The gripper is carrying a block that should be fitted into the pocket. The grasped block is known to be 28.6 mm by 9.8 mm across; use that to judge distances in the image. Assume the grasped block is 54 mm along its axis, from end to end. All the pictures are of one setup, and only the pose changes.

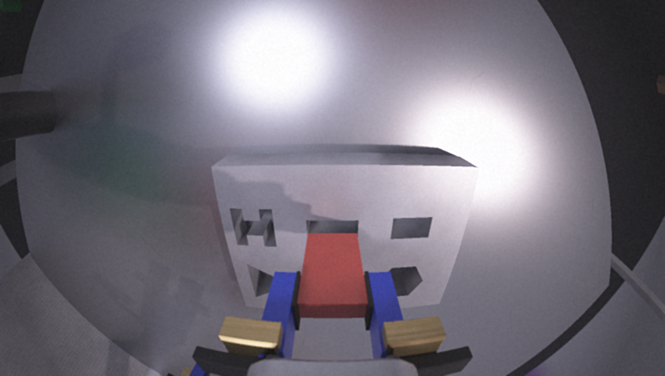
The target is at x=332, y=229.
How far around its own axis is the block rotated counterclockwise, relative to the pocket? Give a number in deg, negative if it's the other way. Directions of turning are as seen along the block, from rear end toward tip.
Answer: 0
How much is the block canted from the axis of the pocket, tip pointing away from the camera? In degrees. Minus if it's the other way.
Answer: 0

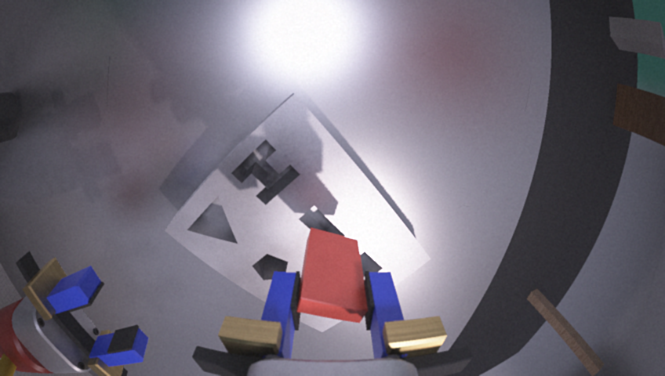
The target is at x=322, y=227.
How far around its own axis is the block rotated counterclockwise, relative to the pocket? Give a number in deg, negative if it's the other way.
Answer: 33
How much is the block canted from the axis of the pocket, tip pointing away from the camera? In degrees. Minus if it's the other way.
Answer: 4

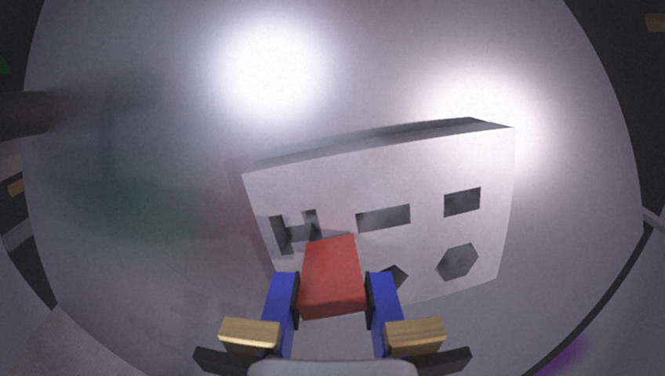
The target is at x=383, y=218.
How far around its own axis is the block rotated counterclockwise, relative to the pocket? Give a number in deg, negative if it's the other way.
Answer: 2
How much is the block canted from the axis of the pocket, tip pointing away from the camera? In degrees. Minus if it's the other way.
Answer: 4

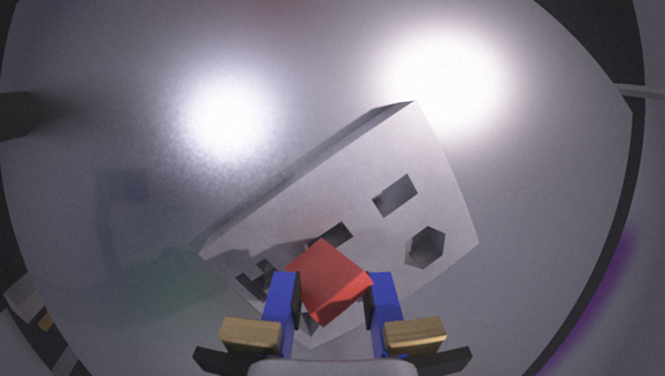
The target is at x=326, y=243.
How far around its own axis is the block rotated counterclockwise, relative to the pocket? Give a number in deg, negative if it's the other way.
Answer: -2
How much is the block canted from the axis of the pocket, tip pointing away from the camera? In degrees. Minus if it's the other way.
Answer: 10

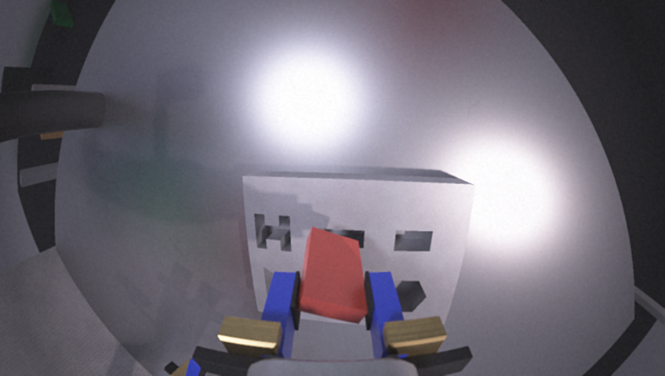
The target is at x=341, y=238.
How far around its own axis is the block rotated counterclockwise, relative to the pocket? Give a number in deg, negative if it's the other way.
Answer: -21
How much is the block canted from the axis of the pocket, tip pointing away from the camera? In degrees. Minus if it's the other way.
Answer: -9

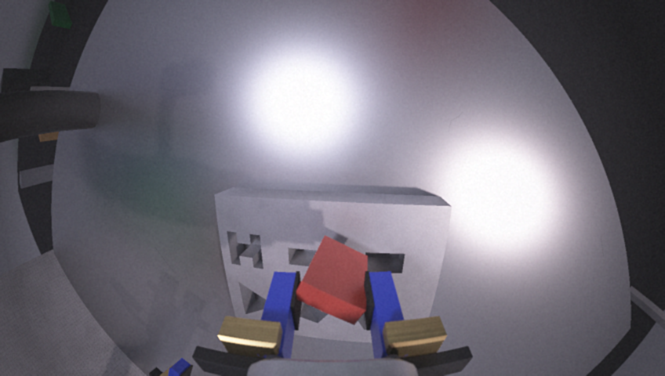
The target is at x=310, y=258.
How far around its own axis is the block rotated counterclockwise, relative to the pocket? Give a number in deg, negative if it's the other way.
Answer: -25
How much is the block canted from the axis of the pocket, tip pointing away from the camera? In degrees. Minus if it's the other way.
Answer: 2

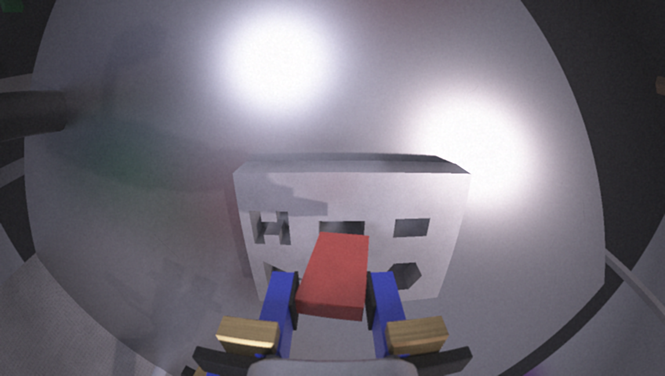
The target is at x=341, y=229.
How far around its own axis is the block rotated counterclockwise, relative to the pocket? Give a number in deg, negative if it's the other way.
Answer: 0

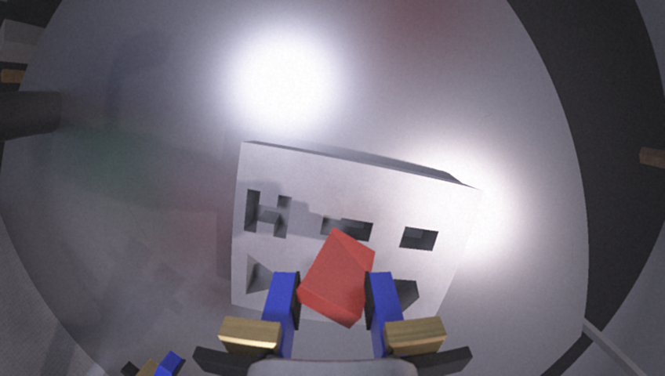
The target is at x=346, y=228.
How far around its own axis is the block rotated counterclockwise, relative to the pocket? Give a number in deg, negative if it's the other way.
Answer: -17
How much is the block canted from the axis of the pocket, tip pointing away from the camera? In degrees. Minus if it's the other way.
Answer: -1
